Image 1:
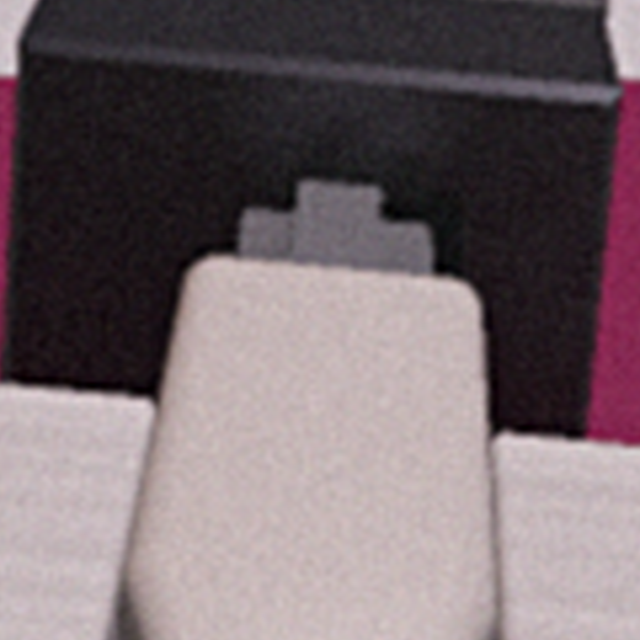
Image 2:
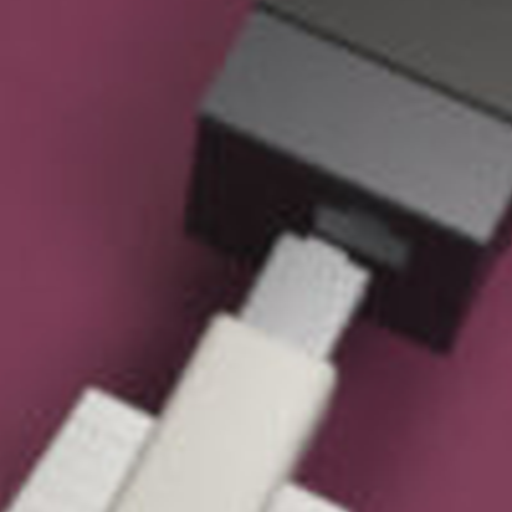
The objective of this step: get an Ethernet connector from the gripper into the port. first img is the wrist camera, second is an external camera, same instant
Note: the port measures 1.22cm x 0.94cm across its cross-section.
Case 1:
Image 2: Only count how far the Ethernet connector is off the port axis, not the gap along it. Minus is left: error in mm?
-3 mm
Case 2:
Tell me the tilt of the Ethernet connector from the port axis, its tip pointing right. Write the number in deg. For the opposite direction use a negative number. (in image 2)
0
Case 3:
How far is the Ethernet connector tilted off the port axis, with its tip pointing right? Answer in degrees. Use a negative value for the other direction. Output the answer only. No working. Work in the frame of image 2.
0
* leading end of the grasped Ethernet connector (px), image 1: x=334, y=265
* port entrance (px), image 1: x=377, y=235
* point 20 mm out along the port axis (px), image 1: x=371, y=377
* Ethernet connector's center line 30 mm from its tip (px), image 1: x=315, y=511
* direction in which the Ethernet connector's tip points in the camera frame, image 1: [0.07, -0.19, 0.98]
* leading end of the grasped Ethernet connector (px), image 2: x=324, y=263
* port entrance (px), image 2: x=362, y=236
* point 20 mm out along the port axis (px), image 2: x=295, y=364
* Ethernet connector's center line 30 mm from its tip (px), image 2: x=220, y=458
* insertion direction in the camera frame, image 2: [0.45, -0.80, 0.40]
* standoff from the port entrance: 6 mm
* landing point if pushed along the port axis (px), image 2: x=344, y=226
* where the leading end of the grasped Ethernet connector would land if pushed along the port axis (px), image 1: x=337, y=228
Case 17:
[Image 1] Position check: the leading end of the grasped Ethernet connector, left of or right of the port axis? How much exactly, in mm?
left, 3 mm
